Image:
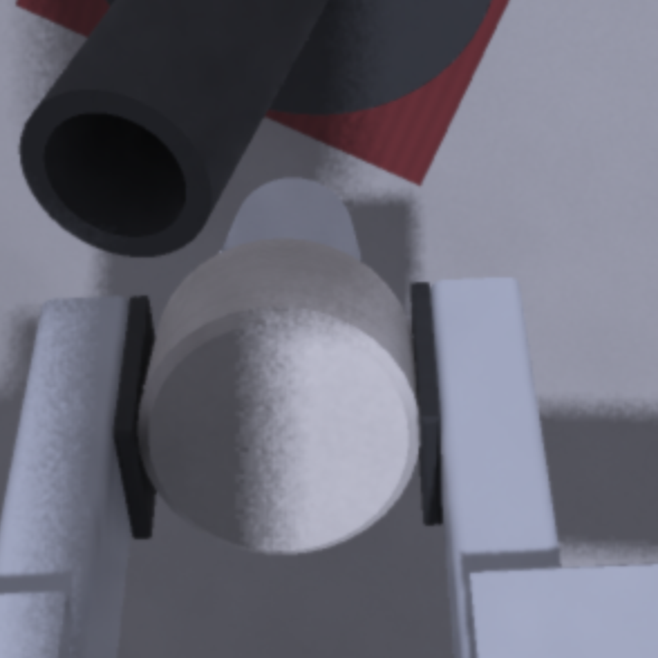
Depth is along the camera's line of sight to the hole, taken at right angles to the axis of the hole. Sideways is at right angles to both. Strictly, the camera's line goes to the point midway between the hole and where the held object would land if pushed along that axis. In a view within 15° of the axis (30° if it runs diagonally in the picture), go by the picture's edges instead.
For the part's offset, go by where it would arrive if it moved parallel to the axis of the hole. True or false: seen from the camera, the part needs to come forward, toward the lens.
False

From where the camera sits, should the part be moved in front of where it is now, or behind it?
behind

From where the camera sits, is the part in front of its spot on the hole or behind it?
in front

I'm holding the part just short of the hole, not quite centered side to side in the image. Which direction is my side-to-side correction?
Leftward.

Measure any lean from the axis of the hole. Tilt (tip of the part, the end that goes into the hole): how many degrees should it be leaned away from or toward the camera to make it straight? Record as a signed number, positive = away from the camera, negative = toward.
-21°

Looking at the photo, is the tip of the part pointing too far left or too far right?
It's pointing too far left.
